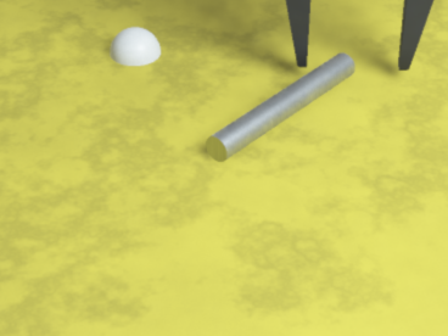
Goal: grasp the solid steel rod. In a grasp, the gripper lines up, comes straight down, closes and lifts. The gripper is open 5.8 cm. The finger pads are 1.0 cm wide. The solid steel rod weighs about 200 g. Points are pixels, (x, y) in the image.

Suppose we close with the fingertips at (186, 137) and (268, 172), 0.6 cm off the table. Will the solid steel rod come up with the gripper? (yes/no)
yes
